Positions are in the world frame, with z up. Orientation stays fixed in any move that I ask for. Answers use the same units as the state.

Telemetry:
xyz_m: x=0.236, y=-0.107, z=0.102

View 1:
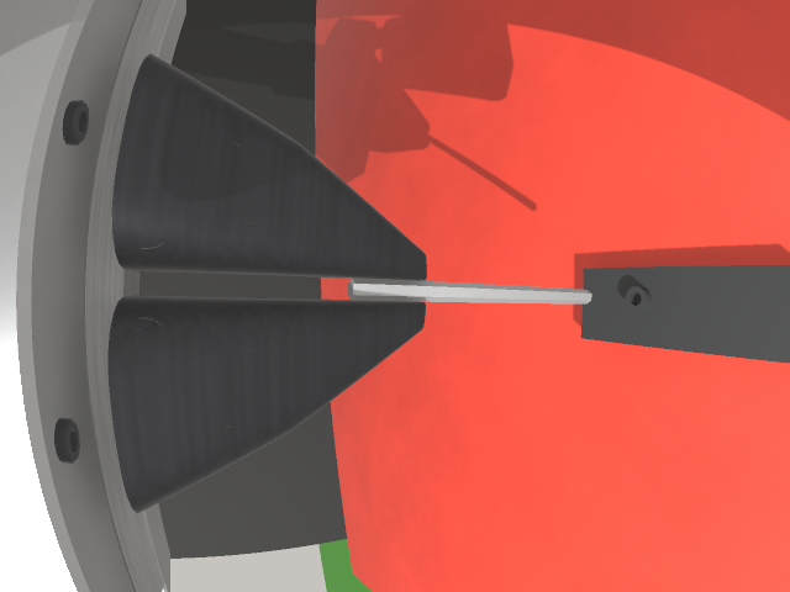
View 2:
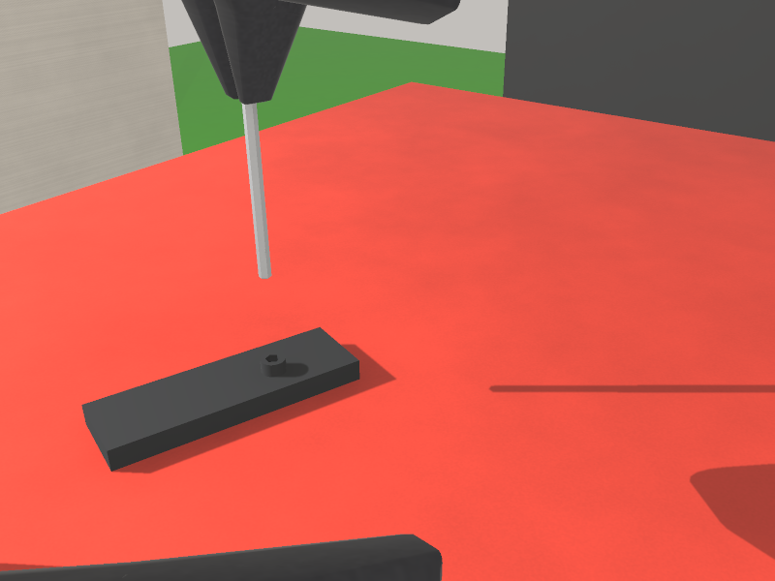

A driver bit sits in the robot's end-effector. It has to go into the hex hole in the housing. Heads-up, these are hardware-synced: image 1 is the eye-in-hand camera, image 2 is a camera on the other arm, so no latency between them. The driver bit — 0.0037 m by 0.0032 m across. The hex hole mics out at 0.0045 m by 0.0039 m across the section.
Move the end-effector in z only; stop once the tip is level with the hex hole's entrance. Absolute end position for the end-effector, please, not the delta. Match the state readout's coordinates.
x=0.236, y=-0.107, z=0.074
